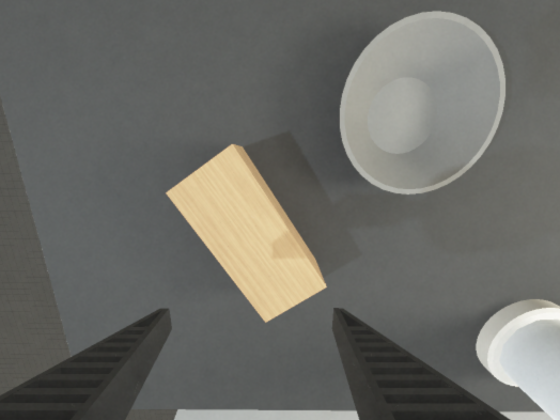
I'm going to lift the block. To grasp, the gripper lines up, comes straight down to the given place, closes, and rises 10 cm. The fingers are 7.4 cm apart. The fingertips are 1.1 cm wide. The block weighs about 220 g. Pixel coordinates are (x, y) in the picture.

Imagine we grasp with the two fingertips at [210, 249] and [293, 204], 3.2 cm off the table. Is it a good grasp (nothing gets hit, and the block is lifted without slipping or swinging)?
Yes.
